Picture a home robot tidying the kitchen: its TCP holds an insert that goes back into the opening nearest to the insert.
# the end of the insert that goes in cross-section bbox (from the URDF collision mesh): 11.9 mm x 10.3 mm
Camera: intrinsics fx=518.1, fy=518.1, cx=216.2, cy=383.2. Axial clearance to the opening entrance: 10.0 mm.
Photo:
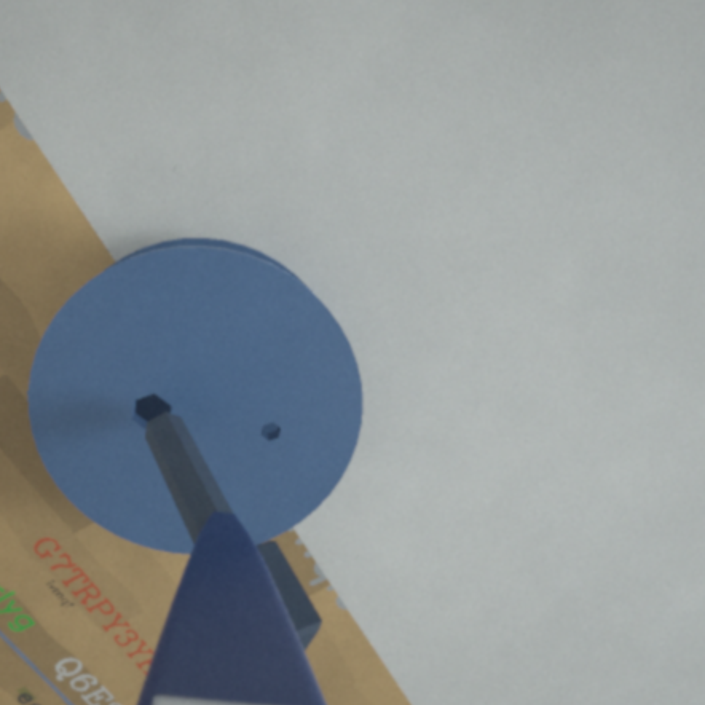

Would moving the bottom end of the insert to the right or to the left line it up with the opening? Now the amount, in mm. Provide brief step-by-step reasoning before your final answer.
Tip at (162, 427), opening at (151, 413)
Gap along the axis ≈ 10.0 mm
Pushed straight in, it lands at (166, 413)
Its miss has a component of 14.0 px to the right
Scale that way ≈ 3.28 px/mm
Offset = 14.0 / 3.28 = 4.3 mm
Answer: 4.3 mm left

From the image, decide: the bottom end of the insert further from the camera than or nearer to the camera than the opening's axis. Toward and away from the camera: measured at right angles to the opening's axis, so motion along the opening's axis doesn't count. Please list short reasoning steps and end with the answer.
Tip at (162, 427), opening at (151, 413)
Gap along the axis ≈ 10.0 mm
Pushed straight in, it lands at (166, 413)
Its miss has a component of 3.5 px nearer to the camera
Scale that way ≈ 2.97 px/mm
Offset = 3.5 / 2.97 = 1.2 mm
Answer: nearer

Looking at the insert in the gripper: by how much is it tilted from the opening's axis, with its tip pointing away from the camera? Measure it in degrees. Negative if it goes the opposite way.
-16

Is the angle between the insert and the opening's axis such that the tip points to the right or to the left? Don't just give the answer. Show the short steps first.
Tip at (162, 427)
30 mm back along its center line: (203, 509)
If it were straight, that would be at (150, 482)
The difference has a component of 60.5 px to the right
At about 4.11 px/mm, that's 60.5 / 4.11 = 14.7 mm
Its tail end leans asin(14.7 / 30) = 29° that way, so its tip points to the left
Answer: left

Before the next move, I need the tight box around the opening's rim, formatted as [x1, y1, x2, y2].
[132, 394, 171, 431]

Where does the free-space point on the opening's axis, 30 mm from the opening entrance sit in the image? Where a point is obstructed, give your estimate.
(137, 461)

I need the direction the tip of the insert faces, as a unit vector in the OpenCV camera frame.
[-0.41, -0.63, 0.66]

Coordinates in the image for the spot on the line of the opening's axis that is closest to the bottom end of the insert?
(147, 427)

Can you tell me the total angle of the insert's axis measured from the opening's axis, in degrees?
33
